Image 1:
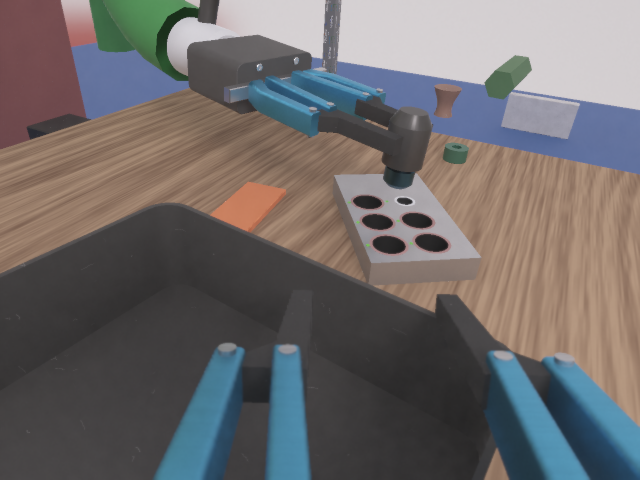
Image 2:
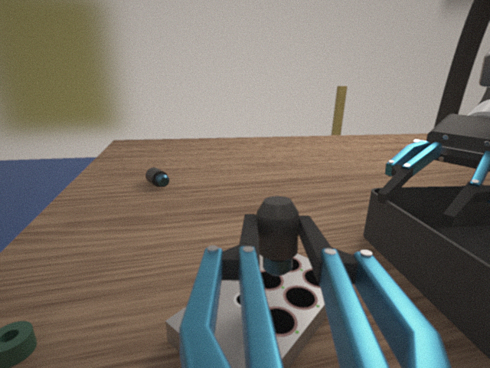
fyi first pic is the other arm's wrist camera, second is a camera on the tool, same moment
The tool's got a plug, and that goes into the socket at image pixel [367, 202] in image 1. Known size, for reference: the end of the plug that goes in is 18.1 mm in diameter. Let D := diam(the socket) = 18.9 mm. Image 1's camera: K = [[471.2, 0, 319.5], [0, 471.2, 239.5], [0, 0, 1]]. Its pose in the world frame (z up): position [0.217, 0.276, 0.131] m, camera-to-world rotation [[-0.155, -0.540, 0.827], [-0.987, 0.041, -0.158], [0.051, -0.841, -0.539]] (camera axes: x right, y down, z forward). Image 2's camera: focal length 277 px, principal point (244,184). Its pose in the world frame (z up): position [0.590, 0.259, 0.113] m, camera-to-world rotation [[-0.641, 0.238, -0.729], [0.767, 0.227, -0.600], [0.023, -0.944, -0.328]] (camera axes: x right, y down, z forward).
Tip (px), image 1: (396,184)
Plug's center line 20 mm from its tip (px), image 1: (404,153)
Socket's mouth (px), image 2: (278,320)
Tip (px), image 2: (277,270)
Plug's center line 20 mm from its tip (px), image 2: (277,240)
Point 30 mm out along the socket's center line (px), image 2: (281,276)
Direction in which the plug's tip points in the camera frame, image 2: [0.03, 0.96, 0.27]
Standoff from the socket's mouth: 20 mm
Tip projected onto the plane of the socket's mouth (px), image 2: (275,296)
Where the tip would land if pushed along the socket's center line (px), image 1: (392,213)

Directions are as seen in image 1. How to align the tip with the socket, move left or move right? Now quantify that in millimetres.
17 mm left

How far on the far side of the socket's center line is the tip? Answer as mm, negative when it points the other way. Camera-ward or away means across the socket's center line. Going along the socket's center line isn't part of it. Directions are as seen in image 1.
-11

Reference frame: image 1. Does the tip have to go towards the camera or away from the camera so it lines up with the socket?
Away

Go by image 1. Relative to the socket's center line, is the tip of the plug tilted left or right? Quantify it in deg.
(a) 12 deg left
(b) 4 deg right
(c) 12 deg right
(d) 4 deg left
d

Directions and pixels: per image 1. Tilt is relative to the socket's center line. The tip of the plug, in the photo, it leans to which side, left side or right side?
left
